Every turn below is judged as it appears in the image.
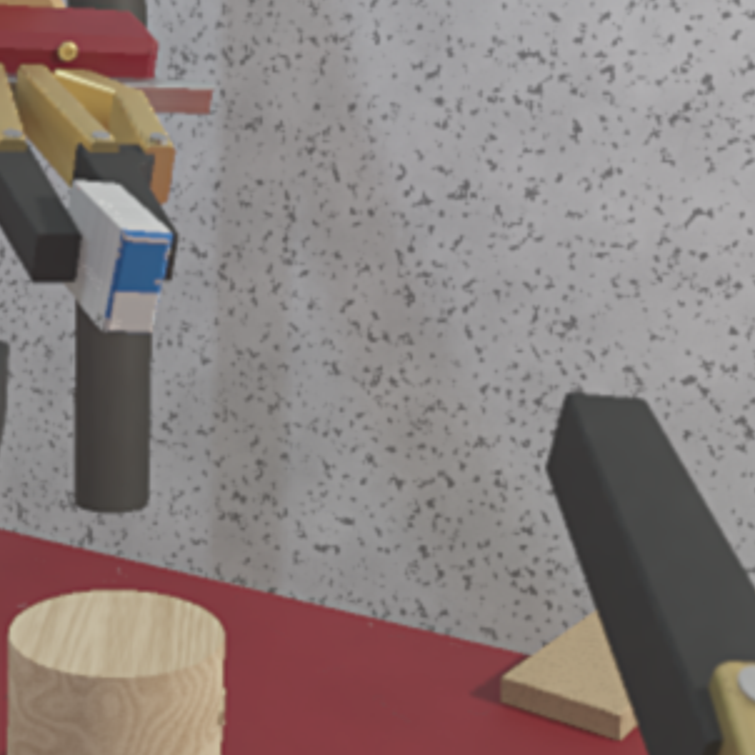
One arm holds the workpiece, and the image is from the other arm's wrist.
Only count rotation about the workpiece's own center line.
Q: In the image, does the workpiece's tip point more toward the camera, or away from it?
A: toward
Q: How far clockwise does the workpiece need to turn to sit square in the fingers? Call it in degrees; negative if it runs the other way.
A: -5
